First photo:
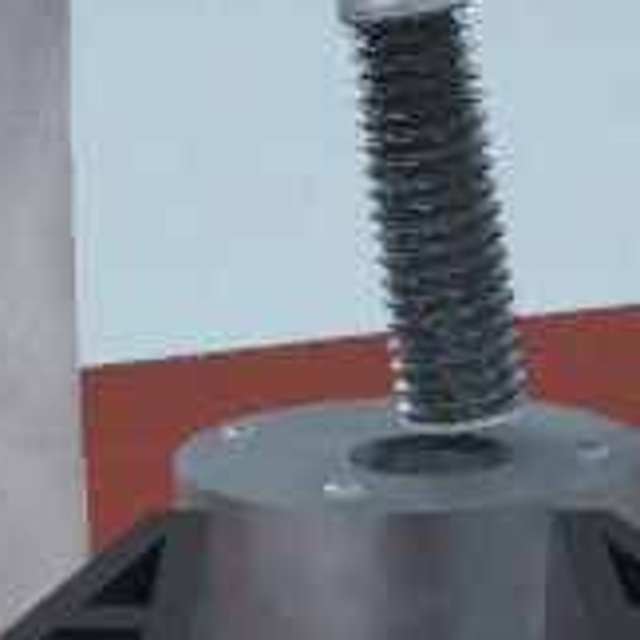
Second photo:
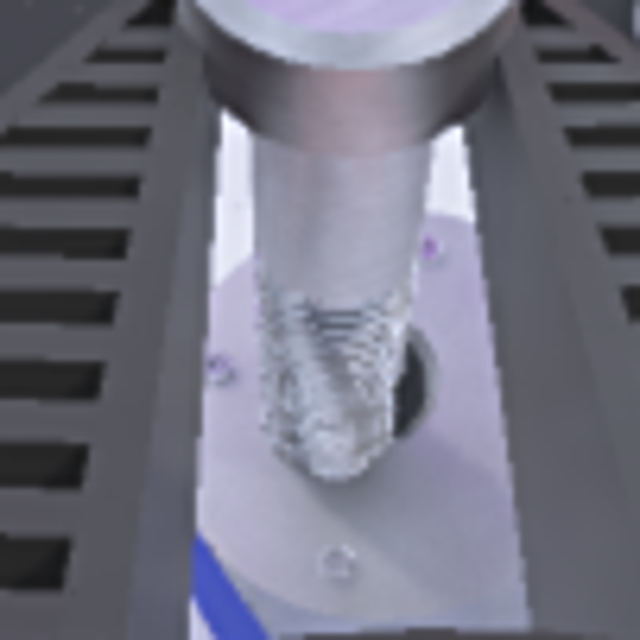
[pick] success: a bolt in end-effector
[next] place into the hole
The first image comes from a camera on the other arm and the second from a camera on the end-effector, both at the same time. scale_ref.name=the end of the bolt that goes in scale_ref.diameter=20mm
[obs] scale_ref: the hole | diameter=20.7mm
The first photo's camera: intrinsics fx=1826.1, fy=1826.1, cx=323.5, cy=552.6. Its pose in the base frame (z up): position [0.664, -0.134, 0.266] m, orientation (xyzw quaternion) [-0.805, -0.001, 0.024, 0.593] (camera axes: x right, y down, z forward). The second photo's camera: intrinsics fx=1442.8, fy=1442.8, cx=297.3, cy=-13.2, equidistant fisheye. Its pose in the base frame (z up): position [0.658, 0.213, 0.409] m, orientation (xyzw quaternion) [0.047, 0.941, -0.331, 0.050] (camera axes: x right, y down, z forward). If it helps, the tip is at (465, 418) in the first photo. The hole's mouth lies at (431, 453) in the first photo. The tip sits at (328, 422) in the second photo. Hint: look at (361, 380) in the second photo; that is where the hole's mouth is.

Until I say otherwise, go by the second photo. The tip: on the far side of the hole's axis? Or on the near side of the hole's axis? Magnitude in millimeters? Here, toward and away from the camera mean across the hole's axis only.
near side, 6.8 mm
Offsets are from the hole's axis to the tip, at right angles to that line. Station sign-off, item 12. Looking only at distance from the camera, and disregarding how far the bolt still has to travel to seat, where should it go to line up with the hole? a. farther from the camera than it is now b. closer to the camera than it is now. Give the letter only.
a
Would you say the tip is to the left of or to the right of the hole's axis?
left
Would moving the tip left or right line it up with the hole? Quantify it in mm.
right, 6.5 mm
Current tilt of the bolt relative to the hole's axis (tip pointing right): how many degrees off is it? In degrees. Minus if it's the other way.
-7
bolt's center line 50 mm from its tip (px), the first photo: (415, 75)
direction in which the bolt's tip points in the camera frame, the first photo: [0.16, 0.94, 0.29]
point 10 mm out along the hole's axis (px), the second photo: (355, 354)
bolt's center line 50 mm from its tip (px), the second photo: (335, 269)
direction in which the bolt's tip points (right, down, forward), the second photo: [0.00, 0.63, 0.78]
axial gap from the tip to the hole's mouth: 3.3 mm
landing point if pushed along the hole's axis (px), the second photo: (330, 429)
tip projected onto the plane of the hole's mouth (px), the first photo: (466, 440)
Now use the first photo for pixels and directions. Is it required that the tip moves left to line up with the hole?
yes
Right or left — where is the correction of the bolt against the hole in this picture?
Left
